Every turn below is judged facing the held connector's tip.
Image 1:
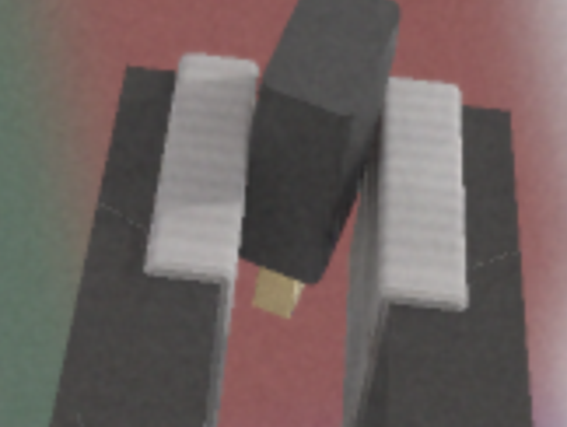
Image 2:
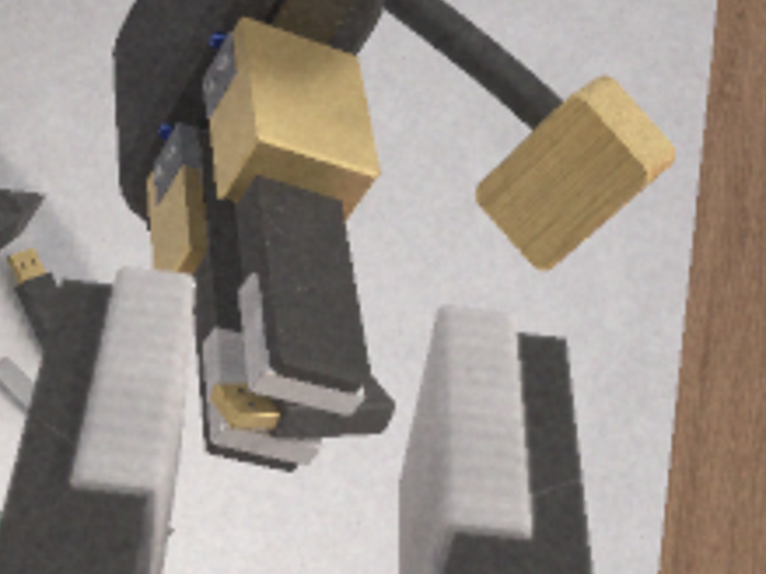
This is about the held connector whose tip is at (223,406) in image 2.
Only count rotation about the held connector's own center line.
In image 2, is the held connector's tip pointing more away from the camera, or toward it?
Toward
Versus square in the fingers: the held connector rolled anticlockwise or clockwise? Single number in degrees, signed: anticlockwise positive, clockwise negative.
16
